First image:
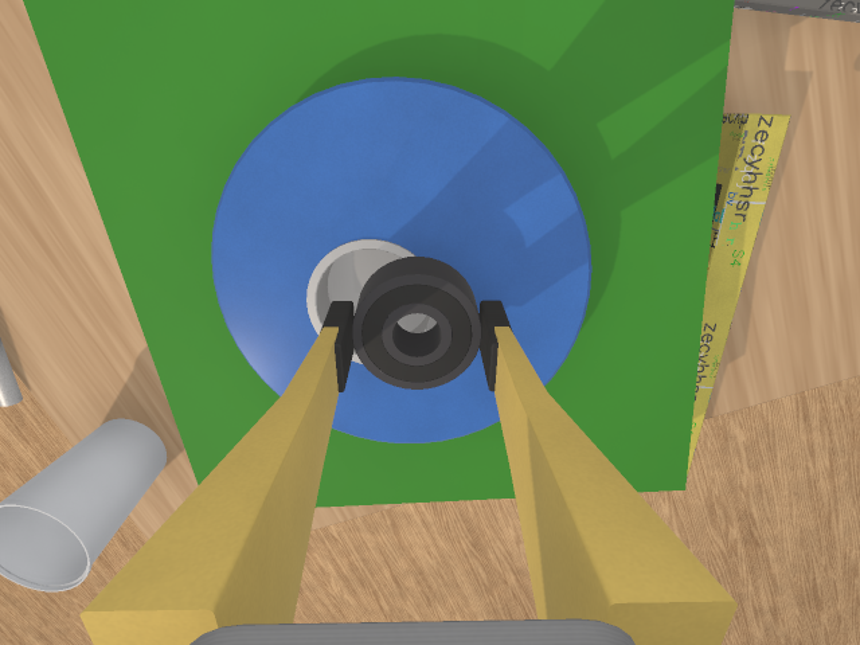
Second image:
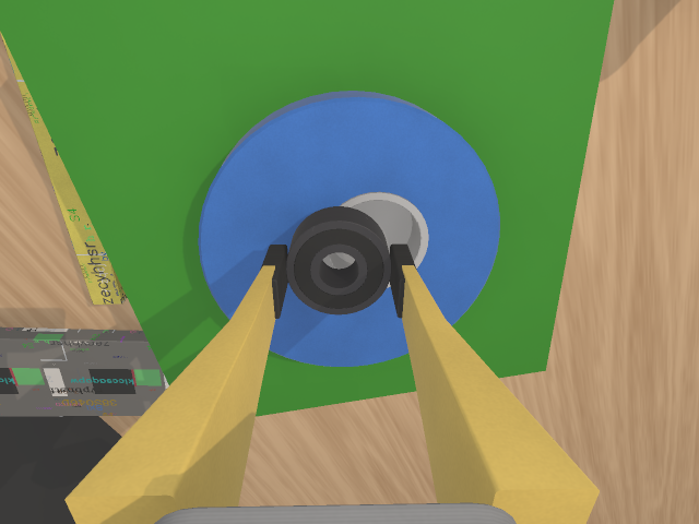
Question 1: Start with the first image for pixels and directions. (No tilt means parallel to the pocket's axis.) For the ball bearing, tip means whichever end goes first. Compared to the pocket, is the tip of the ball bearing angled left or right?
Left.
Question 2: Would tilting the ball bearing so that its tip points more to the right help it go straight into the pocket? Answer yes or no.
yes
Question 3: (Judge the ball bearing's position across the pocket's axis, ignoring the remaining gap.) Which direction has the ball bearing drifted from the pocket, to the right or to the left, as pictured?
It has drifted to the right.
